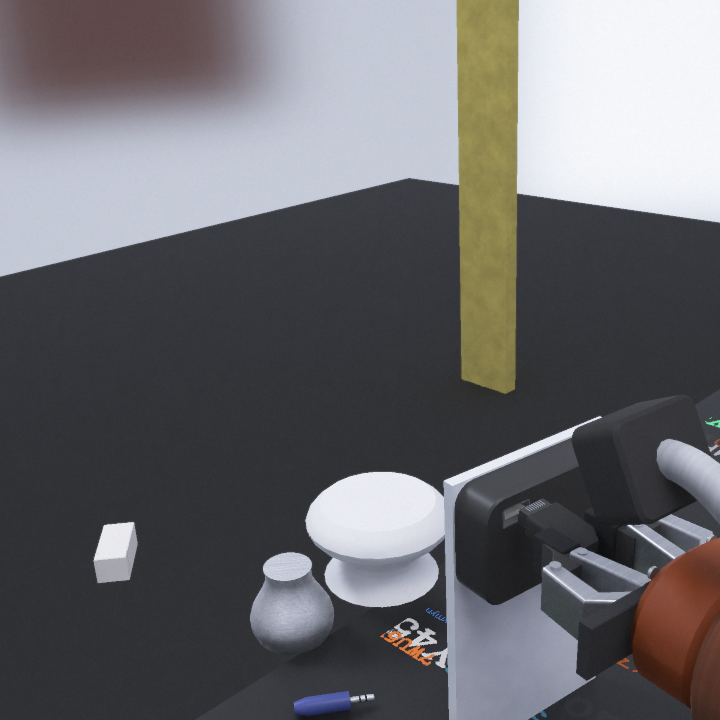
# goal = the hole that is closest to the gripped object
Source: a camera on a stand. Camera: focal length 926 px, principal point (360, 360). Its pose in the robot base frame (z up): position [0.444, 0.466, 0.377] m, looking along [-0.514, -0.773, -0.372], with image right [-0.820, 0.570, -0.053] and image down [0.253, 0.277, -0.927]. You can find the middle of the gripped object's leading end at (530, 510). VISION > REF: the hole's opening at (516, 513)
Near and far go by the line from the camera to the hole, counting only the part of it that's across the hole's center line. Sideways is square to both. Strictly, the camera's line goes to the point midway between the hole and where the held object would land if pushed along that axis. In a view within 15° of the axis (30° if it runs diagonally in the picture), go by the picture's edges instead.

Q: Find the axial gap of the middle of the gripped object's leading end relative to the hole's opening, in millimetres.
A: 7.7 mm
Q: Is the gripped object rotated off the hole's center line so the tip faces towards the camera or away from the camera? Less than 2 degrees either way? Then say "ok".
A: Towards
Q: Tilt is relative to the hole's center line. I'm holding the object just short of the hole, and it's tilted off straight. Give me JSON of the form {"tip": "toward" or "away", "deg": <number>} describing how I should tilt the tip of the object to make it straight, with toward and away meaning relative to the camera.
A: {"tip": "away", "deg": 6}
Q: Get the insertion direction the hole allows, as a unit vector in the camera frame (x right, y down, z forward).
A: [-0.57, -0.28, 0.77]
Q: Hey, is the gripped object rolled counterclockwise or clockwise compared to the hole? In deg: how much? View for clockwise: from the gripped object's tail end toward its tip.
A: Clockwise, 1 degree
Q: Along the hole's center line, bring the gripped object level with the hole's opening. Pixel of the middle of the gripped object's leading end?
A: (518, 503)
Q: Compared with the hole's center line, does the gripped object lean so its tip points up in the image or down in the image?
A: Up
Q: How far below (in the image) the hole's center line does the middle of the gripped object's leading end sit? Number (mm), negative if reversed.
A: -4.3
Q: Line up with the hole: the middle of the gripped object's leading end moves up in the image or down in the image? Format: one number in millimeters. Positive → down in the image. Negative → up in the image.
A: +4.3
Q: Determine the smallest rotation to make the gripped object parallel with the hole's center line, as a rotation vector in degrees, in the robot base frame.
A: [8, 0, -1]
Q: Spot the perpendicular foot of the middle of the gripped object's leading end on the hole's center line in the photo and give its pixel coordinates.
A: (528, 520)
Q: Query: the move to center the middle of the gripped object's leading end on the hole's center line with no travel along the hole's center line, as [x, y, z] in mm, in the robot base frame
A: [1.0, 0.0, -4.8]
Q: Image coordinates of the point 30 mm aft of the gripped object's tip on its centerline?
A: (581, 546)
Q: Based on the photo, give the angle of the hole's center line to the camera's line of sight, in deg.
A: 52 degrees
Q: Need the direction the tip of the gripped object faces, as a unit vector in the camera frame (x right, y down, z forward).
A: [-0.59, -0.39, 0.70]
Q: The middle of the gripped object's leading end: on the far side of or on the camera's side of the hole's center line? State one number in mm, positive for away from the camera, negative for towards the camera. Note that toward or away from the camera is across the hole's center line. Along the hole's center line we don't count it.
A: -2.4
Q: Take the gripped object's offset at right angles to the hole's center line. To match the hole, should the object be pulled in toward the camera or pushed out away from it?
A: Pushed out
